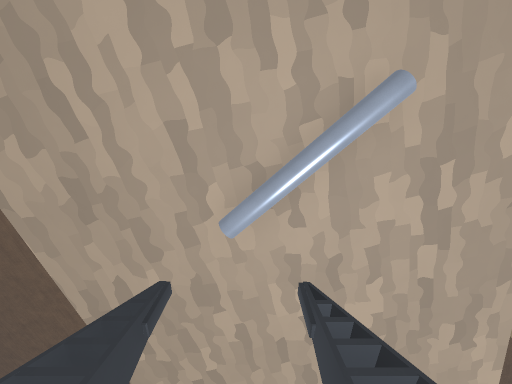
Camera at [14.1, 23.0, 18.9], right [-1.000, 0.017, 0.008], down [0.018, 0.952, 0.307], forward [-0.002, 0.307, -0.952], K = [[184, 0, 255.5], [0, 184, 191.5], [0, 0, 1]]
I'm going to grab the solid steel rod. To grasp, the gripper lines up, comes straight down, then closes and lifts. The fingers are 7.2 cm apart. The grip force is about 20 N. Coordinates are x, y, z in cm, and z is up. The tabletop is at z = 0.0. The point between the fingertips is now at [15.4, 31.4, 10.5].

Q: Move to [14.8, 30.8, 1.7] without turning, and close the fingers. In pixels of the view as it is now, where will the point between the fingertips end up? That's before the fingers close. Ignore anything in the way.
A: [248, 213]

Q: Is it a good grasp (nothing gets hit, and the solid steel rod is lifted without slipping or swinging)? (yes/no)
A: no

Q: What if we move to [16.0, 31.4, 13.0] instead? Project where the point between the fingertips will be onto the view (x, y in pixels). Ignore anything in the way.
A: [215, 332]

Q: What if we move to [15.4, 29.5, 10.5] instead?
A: [233, 259]

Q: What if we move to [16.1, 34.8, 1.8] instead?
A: [237, 248]

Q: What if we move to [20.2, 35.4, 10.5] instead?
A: [163, 338]

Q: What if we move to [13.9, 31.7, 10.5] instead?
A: [261, 291]

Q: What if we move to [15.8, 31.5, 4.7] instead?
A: [236, 235]

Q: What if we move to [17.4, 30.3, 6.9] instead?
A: [211, 237]

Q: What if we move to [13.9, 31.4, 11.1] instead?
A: [260, 294]
